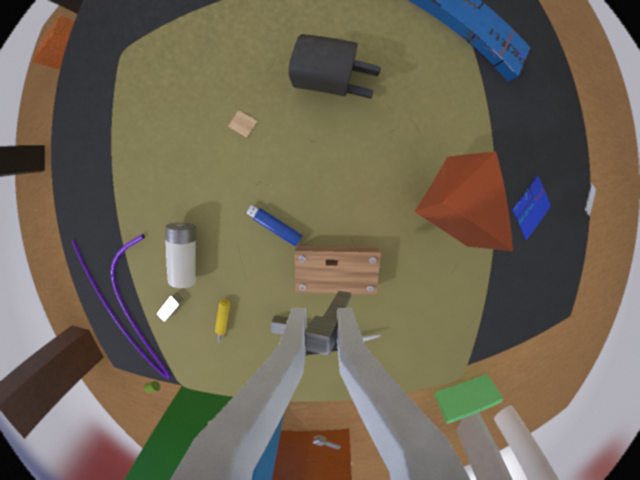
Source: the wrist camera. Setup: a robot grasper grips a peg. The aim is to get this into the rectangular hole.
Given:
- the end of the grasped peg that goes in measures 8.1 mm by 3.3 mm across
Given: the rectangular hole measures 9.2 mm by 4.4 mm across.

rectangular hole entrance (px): (331, 262)
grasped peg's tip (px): (344, 293)
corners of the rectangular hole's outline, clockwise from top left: (325, 259), (338, 260), (338, 265), (325, 265)
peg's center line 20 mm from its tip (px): (334, 312)
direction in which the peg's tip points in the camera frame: [0.35, -0.28, 0.89]
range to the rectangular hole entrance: 16.5 cm
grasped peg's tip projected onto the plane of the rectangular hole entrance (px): (342, 272)

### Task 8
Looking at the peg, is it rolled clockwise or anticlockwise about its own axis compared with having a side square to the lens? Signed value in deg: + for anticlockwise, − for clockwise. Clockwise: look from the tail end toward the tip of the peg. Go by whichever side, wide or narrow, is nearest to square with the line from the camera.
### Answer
22

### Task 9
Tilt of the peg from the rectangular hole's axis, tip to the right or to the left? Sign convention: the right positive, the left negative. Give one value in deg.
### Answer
19

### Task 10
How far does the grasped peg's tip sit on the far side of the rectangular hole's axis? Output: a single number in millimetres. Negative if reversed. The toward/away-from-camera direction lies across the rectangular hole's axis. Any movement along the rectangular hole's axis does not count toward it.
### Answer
8

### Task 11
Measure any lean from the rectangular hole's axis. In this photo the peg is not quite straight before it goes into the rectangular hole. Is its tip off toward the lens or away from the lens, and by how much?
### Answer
Toward the lens, 2°

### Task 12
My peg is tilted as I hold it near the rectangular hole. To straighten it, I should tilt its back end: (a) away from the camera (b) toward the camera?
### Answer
b
